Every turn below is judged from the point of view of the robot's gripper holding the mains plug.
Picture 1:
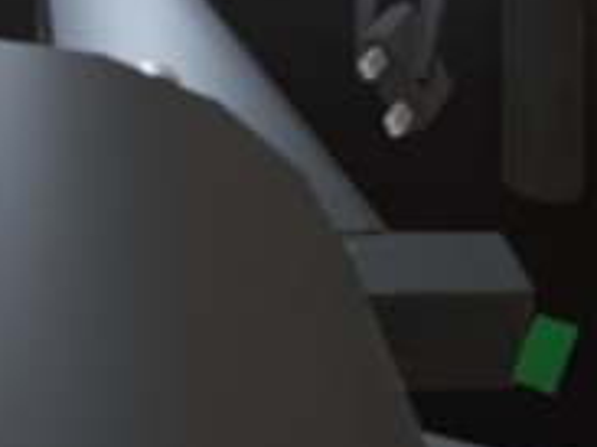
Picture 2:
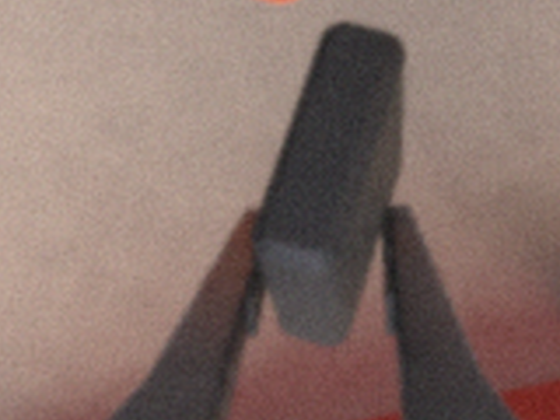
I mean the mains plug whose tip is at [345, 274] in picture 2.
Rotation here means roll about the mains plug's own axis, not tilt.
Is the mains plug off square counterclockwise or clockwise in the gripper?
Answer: clockwise
